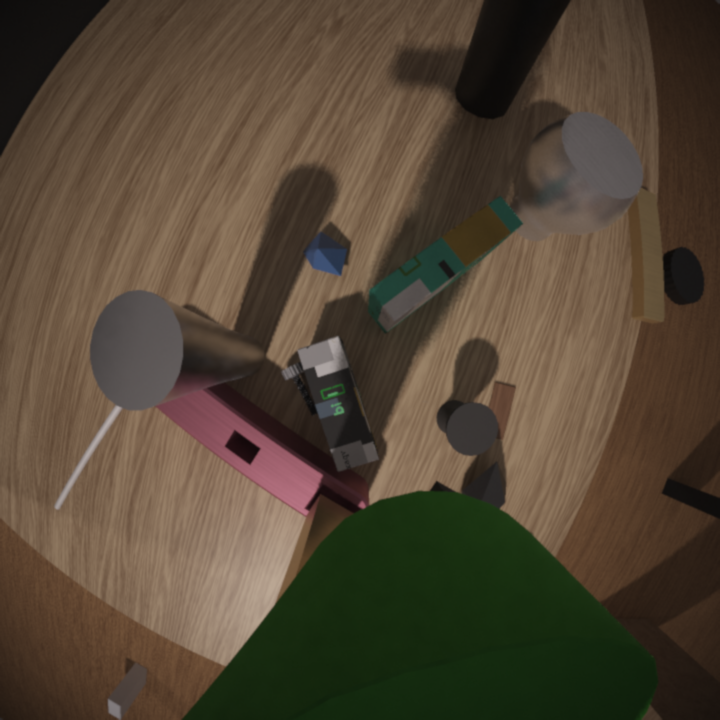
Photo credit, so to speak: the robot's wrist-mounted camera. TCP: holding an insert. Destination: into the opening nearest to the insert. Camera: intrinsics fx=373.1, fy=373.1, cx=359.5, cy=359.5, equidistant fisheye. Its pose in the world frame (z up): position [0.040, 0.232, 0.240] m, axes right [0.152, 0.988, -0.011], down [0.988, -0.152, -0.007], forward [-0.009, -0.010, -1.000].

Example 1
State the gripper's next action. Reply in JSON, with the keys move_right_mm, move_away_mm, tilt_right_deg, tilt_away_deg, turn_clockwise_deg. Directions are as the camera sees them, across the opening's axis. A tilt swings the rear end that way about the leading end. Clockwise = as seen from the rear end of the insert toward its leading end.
{"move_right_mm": 0.2, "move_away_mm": -0.4, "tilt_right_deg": -1, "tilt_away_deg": 1, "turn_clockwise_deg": 2}

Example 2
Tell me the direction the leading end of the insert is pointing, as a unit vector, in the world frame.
[0.02, -0.02, -1.00]

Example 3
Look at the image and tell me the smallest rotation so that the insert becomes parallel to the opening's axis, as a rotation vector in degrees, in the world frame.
[1, 1, 0]

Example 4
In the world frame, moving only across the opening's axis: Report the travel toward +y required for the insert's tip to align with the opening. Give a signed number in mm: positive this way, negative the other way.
0.3

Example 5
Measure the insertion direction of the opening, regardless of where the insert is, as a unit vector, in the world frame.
[0.00, 0.00, -1.00]
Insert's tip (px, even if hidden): [332, 514]
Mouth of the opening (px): [334, 509]
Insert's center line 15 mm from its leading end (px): [330, 525]
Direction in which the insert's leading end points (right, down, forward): [-0.01, 0.03, 1.00]
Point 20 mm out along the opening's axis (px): [331, 523]
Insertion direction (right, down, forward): [0.01, 0.01, 1.00]
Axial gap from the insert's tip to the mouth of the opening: 7.8 mm
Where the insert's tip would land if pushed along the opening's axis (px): [333, 509]
